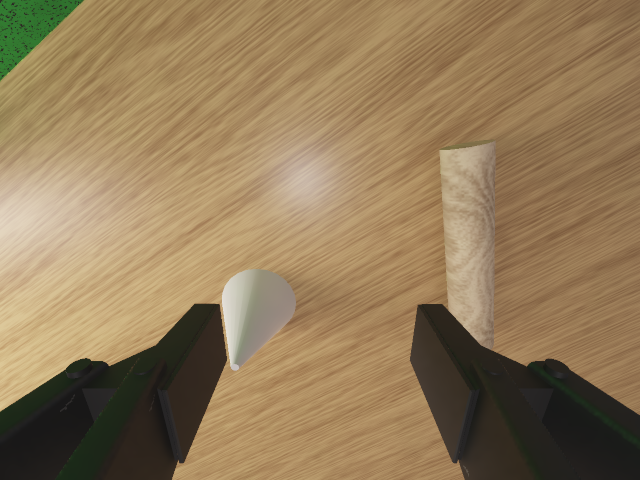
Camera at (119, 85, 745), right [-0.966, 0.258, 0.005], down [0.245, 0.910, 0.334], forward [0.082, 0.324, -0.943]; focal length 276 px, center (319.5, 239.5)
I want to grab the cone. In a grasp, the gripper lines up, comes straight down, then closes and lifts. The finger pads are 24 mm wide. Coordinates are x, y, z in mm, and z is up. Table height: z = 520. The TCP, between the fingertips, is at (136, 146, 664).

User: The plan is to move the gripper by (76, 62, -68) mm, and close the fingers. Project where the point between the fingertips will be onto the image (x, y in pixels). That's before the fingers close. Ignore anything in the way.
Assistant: (234, 365)

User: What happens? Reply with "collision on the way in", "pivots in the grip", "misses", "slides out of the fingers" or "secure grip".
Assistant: secure grip
